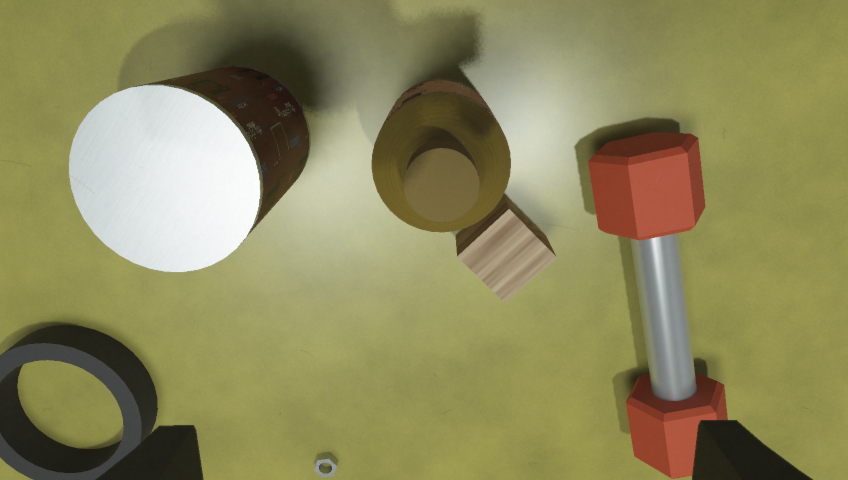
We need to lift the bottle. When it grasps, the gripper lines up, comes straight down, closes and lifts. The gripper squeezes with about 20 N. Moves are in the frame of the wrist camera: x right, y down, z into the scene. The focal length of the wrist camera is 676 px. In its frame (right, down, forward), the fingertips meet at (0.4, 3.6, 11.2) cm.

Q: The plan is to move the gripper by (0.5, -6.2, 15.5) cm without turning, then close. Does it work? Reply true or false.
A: true

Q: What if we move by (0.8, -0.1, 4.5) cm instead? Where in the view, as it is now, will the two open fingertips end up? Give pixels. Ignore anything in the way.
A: (298, 394) and (652, 390)

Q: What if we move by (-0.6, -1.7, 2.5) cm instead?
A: (210, 336) and (612, 331)

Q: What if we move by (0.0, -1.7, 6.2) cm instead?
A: (279, 316) and (597, 311)

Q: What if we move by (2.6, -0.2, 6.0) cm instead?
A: (378, 377) and (701, 373)
